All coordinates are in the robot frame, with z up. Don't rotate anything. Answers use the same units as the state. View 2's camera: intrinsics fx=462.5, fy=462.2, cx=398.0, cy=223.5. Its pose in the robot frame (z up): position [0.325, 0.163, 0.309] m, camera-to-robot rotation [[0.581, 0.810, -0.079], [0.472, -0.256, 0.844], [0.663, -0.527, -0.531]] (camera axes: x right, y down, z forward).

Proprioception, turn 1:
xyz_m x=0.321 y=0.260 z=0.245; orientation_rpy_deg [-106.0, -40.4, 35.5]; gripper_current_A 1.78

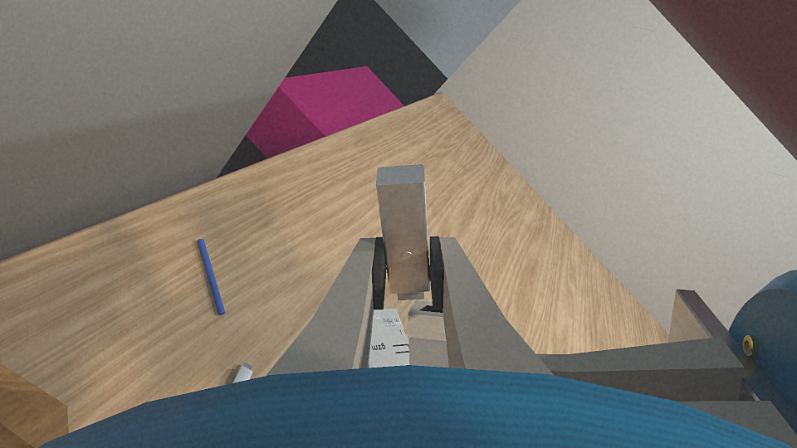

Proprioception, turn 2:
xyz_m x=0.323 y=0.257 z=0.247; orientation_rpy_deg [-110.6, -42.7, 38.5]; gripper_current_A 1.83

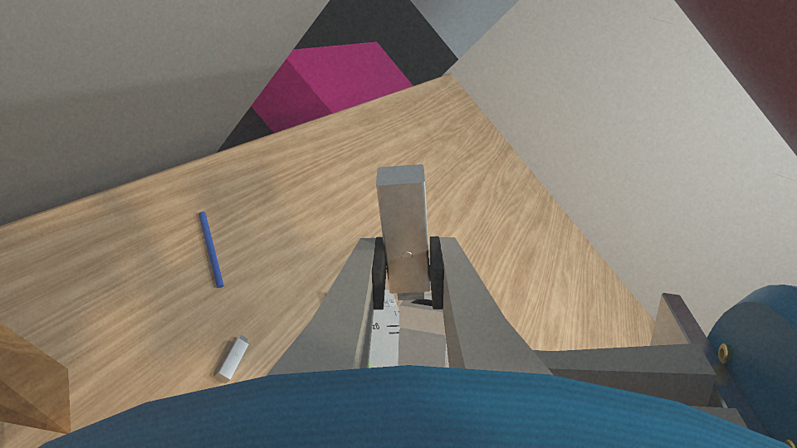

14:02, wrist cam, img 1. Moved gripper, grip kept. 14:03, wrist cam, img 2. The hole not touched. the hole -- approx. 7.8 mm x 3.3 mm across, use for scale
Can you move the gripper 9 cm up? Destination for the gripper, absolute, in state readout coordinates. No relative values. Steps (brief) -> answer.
Now at x=0.323 y=0.257 z=0.247
Move by x=0.000 y=0.000 z=0.090
x: 0.323 + 0.000 = 0.323
y: 0.257 + 0.000 = 0.257
z: 0.247 + 0.090 = 0.337
Answer: x=0.323 y=0.257 z=0.337

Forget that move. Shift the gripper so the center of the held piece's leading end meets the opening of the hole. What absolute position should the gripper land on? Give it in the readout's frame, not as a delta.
x=0.326 y=0.258 z=0.250

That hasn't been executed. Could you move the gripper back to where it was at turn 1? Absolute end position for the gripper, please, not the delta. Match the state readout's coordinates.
x=0.321 y=0.260 z=0.245
